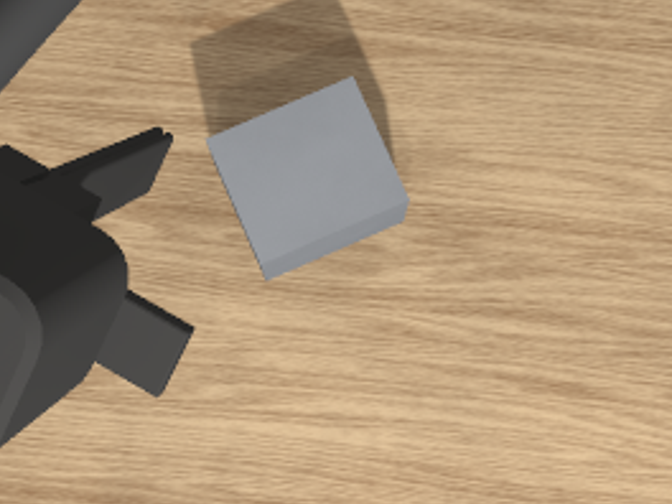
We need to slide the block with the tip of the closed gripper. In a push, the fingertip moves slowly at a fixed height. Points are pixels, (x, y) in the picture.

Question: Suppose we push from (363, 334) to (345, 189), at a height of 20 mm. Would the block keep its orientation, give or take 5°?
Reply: No
